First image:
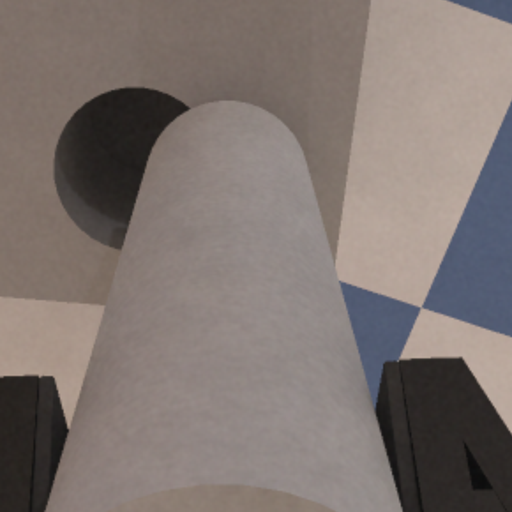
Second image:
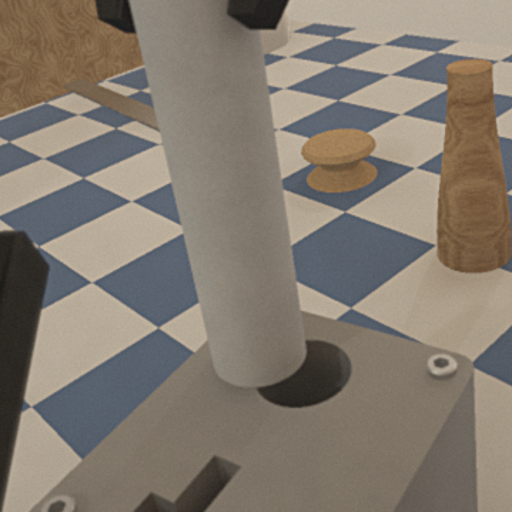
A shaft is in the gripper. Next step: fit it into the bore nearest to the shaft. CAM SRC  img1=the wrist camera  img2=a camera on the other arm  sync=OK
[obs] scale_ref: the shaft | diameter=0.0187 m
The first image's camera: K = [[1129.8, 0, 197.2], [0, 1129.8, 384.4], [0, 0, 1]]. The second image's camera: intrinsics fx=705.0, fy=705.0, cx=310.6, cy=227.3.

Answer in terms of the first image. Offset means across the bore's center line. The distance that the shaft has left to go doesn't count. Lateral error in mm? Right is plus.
10 mm

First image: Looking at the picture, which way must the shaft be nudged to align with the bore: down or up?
Up

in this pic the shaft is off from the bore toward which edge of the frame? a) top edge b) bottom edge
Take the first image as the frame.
b

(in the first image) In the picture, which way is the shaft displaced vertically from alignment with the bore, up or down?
Down
